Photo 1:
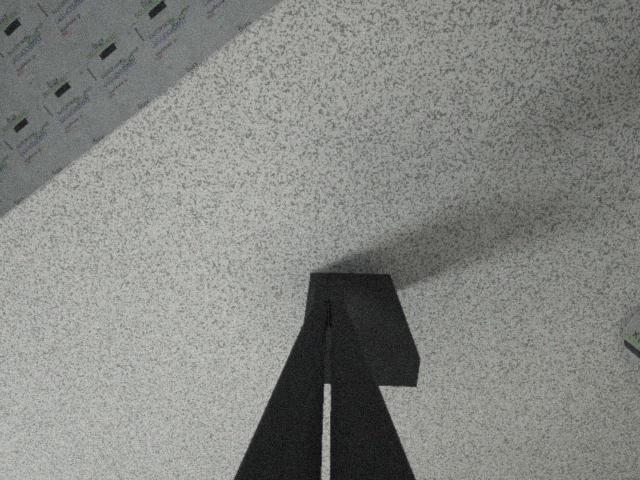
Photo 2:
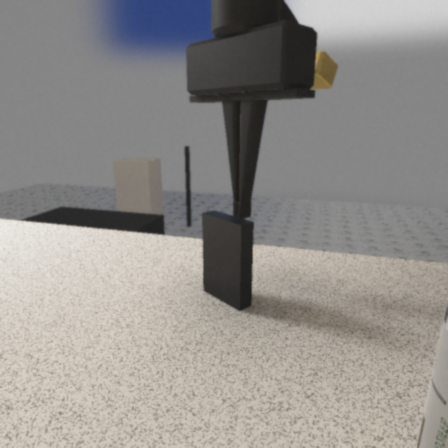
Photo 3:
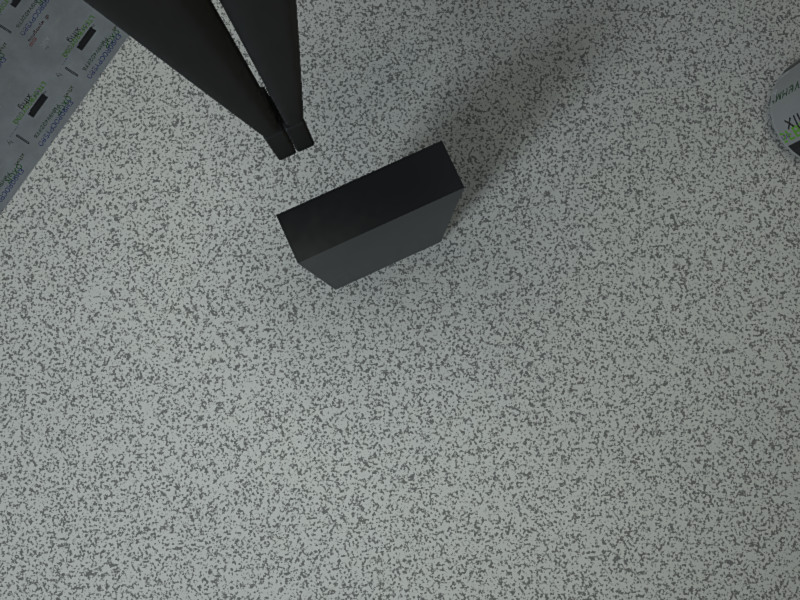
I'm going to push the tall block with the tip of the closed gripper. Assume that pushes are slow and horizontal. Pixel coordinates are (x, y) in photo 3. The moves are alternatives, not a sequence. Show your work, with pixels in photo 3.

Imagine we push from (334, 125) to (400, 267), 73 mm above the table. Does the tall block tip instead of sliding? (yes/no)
Center of mass: (377, 231)
The push is 73 mm up, and the edge of the base is 8 mm past the center of mass.
Tipping takes table friction over about 0.1, and most tables have more.
Answer: yes

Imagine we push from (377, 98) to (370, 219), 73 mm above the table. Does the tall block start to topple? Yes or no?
Center of mass: (377, 231)
The push is 73 mm up, and the edge of the base is 9 mm past the center of mass.
Tipping takes table friction over about 0.1, and most tables have more.
Answer: Yes
